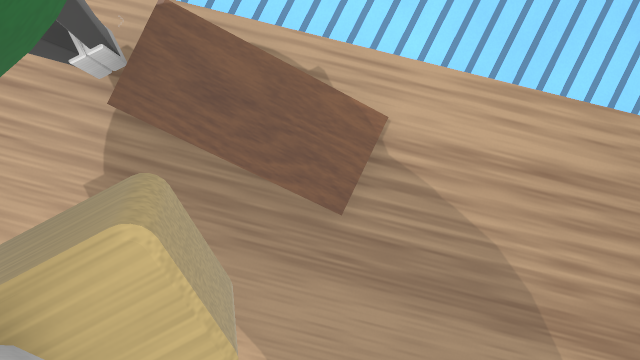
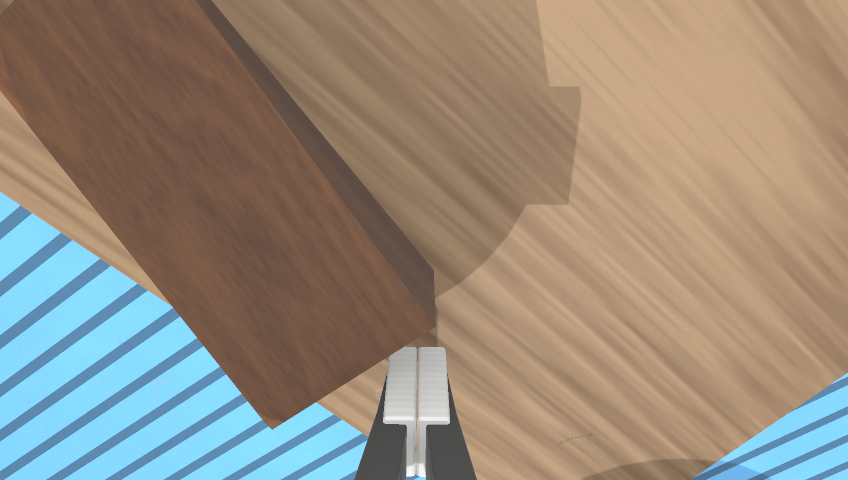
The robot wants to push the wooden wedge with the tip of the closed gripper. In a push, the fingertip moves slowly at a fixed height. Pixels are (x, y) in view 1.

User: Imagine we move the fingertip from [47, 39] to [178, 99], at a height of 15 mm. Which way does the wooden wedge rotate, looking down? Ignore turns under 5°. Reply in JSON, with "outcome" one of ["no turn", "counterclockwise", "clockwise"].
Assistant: {"outcome": "counterclockwise"}
